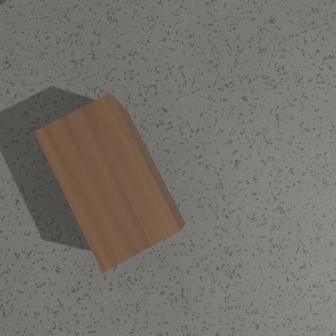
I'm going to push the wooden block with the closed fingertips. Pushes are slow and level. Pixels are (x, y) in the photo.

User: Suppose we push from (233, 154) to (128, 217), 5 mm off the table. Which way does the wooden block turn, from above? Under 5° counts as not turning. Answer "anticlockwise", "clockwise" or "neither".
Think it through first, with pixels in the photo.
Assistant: In the photo, it goes mostly left.
The center of mass is at (116, 181). Projected to the push's height, it's at (122, 182).
The push's line passes below the center of mass.
Pushing left, below the center of mass, turns it clockwise.
Answer: clockwise
